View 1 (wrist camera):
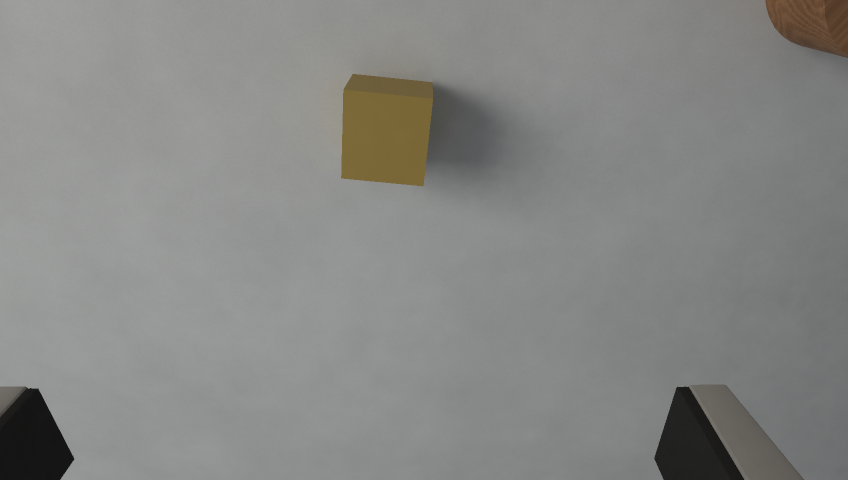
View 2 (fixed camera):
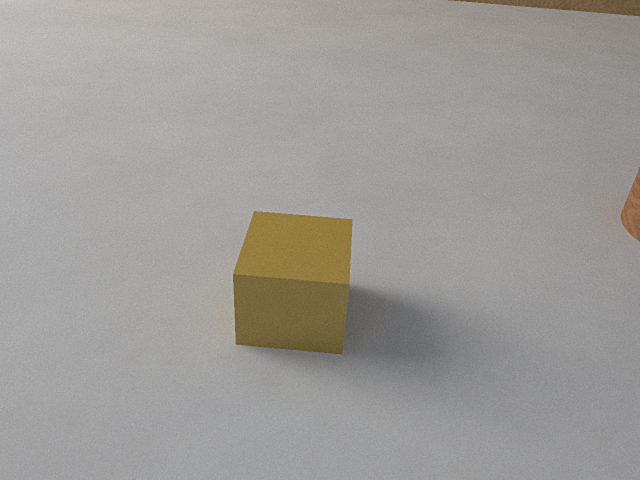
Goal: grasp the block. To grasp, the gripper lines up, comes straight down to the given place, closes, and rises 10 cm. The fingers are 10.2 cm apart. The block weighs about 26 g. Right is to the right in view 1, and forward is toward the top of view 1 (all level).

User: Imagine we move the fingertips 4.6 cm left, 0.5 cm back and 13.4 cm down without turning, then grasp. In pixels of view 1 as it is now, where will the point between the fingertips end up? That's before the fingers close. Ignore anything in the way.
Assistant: [284, 163]

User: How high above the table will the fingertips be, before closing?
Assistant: 1.6 cm

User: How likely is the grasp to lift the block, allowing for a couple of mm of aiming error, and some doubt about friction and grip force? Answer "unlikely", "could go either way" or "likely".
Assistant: unlikely

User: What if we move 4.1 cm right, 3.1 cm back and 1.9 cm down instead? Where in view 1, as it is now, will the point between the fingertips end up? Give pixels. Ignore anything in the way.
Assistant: [555, 453]

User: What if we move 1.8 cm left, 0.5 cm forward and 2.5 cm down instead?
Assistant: [284, 306]

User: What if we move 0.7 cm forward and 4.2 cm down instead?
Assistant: [378, 256]

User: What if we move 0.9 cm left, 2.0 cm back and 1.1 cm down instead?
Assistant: [328, 449]
